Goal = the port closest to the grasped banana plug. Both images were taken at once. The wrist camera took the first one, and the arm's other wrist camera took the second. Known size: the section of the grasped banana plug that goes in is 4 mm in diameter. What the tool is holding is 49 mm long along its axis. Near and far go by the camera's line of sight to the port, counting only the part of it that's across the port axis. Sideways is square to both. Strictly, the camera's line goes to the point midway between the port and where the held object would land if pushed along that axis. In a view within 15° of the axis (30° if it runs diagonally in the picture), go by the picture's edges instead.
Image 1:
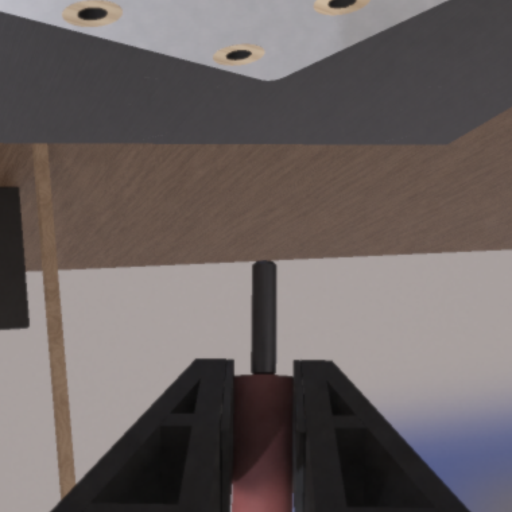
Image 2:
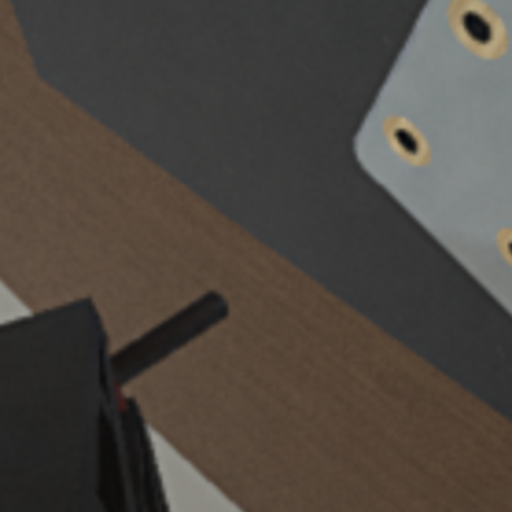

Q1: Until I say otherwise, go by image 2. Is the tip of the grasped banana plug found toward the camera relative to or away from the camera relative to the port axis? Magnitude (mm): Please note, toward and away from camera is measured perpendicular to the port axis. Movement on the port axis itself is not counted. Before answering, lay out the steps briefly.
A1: Image 2: tip at (221, 301), port at (407, 141)
Image 1: tip at (264, 261), port at (238, 54)
Let g be the gap along the axis, d the offset away from image 2's camera, and s the offset downward in image 2
s ≈ -0.4 mm
In image 2 it looks 30.3 mm out along the axis: 0.86 g + 0.5 d = 30.3
In image 1 it looks 0.0 mm across the axis (right is positive): 0.57 d + 0.82 s = 0.0
Solving: g = 34.9 mm, d = 0.6 mm
Answer: 0.6 mm away
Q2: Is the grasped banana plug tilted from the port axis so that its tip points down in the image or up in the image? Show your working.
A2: Tip at (221, 301)
10 mm back along its center line: (157, 344)
If it were straight, that would be at (161, 352)
The difference has a component of 8.8 px up in the image
At about 8.13 px/mm, that's 8.8 / 8.13 = 1.1 mm
Its back end leans asin(1.1 / 10) = 6° that way, so its tip points down in the image
Answer: Down
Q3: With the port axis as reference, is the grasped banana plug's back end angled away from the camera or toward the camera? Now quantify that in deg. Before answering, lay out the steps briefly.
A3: Tip at (221, 301)
10 mm back along its center line: (157, 344)
If it were straight, that would be at (161, 352)
The difference has a component of 1.4 px toward the camera
At about 1.88 px/mm, that's 1.4 / 1.88 = 0.7 mm
Its back end leans asin(0.7 / 10) = 4° that way, so its tip points away from the camera
Answer: 4 deg toward
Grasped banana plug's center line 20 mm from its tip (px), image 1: (263, 389)
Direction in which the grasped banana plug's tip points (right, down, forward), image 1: [0.01, -0.98, 0.19]
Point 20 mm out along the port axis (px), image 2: (307, 231)
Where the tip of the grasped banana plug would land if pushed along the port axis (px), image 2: (403, 140)
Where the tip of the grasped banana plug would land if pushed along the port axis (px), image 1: (238, 56)
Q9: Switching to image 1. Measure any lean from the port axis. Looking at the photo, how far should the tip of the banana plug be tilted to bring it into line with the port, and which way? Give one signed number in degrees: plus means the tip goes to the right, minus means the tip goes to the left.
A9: -8°
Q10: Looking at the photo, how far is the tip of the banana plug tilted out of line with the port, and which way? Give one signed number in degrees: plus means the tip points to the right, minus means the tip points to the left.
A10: 8°
